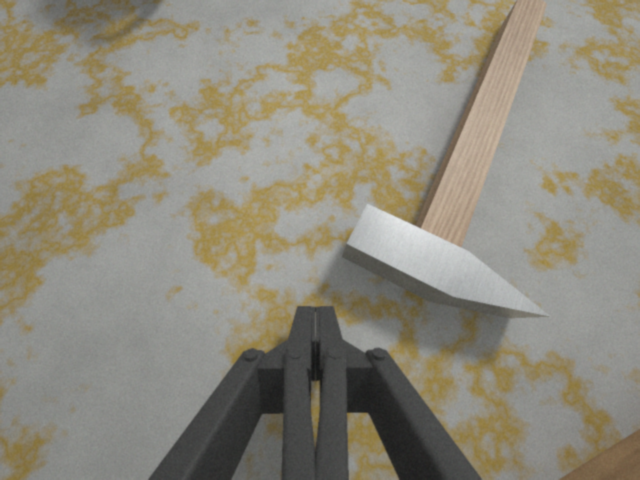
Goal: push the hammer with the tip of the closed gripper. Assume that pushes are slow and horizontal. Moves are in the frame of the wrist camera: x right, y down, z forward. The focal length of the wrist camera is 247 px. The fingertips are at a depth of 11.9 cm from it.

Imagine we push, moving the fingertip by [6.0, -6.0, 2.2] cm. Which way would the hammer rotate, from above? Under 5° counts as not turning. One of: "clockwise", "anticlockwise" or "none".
clockwise

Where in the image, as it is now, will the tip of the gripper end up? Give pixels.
[420, 205]
